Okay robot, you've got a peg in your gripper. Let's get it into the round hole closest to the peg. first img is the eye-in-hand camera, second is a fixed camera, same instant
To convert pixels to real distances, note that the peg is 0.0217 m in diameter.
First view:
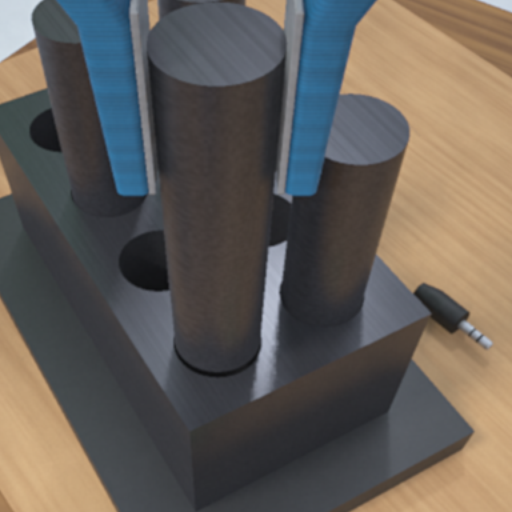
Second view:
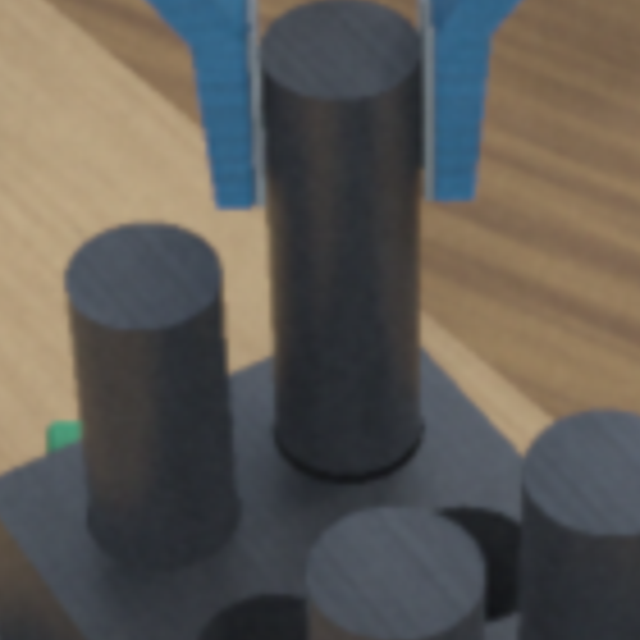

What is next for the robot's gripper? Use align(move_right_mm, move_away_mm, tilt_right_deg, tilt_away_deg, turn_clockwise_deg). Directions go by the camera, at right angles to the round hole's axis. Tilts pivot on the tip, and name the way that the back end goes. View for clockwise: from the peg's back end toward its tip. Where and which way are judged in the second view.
align(0.0, 0.0, 0, 0, 0)

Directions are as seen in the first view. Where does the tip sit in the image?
[217, 336]

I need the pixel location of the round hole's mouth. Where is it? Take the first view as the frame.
[217, 340]

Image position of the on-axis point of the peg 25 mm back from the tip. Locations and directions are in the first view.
[217, 262]

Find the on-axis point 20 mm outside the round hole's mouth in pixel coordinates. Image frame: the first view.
[217, 285]

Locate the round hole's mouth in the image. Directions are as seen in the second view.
[348, 429]

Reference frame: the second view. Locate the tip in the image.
[347, 420]

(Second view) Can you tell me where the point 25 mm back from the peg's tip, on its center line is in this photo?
[345, 298]

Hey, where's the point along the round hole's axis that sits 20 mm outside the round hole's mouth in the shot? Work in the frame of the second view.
[345, 332]

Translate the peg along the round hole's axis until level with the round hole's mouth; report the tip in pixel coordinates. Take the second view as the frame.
[348, 429]

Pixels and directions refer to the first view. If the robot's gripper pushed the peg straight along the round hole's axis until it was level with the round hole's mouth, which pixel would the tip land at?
[217, 340]

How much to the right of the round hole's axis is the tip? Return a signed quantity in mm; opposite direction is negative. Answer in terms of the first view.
0.0
